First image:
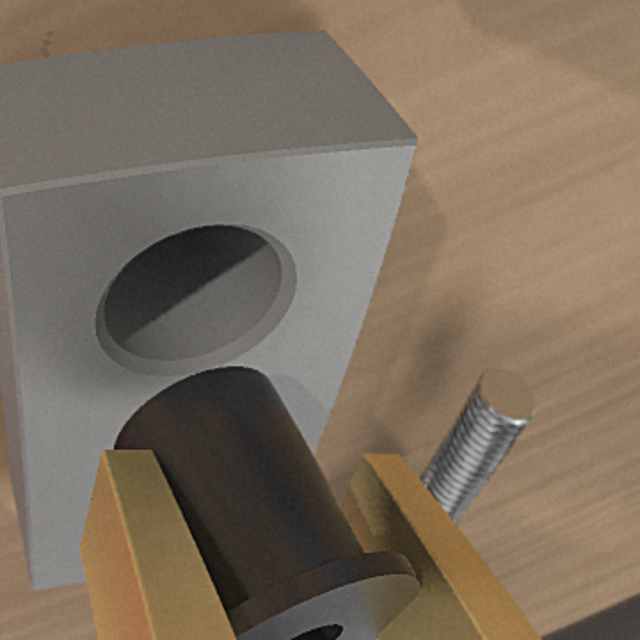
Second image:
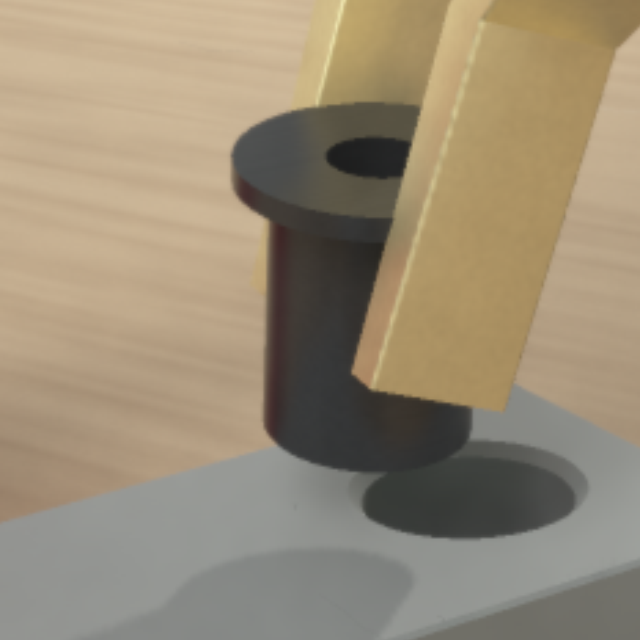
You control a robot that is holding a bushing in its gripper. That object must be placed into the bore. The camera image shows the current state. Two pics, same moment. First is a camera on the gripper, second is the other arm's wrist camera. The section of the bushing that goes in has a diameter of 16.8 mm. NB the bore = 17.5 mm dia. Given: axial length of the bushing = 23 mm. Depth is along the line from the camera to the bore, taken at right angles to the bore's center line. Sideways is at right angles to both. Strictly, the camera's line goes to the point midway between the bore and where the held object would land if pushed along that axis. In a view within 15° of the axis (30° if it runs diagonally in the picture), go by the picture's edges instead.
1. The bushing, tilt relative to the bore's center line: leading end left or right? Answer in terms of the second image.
Left
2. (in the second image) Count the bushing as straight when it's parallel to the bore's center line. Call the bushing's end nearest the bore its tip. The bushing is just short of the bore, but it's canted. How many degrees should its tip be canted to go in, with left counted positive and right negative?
-4°
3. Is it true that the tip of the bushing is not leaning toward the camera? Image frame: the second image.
Yes
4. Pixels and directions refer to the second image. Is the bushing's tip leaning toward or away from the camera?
It's leaning away from the camera.
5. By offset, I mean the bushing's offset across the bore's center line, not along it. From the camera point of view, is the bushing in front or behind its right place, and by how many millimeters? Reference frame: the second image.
In front, 3 mm
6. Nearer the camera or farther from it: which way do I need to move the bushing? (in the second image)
Farther from it.
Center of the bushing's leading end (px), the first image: (195, 428)
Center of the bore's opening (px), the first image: (198, 306)
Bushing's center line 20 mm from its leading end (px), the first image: (284, 617)
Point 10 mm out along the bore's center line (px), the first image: (234, 392)
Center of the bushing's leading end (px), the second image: (366, 421)
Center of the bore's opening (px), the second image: (467, 487)
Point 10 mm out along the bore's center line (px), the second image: (464, 374)
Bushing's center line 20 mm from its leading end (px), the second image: (376, 193)
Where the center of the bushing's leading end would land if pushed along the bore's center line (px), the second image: (370, 505)
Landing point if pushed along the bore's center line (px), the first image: (173, 367)
